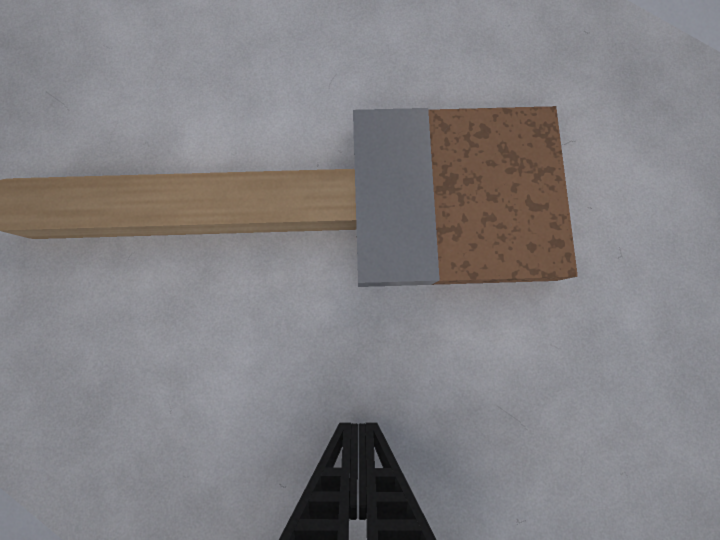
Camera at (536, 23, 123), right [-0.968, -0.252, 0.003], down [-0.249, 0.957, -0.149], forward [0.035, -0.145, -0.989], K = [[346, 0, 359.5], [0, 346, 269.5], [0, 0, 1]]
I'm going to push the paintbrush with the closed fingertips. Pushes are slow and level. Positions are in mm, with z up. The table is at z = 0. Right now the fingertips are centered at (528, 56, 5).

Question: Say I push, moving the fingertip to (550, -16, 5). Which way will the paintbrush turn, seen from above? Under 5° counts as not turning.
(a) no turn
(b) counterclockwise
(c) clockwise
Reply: a

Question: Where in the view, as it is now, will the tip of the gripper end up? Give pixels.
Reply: (348, 202)

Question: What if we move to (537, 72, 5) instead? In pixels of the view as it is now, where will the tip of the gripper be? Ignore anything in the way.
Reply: (318, 473)

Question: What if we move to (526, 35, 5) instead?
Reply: (379, 365)

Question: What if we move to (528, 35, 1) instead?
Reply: (374, 361)

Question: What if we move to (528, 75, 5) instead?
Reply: (343, 490)
